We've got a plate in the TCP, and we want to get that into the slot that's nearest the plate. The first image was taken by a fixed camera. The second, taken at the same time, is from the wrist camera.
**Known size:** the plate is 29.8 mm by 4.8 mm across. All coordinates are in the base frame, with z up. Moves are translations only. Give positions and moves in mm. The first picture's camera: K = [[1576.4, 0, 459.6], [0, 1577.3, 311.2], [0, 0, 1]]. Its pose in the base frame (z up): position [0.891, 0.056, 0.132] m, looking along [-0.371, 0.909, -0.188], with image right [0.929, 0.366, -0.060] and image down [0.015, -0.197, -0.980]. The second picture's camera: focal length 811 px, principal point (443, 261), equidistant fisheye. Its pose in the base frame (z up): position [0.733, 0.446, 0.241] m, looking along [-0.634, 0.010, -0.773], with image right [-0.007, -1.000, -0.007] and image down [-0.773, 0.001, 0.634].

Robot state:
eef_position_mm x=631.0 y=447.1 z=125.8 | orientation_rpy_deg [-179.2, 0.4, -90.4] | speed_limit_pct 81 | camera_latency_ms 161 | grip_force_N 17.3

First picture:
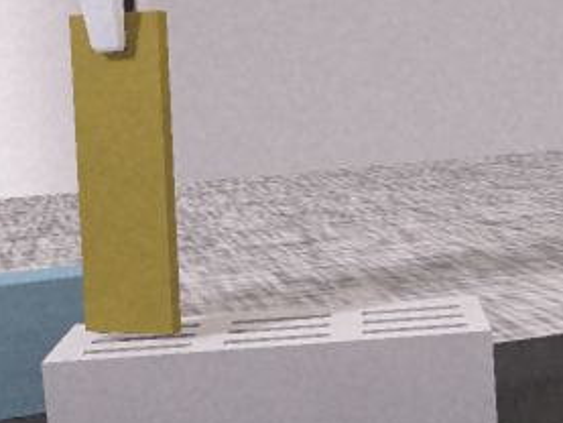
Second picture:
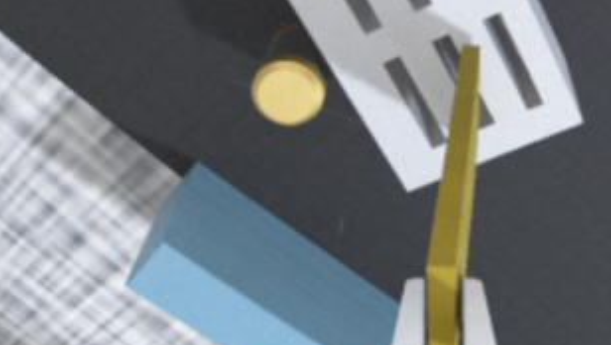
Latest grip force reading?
17.3 N
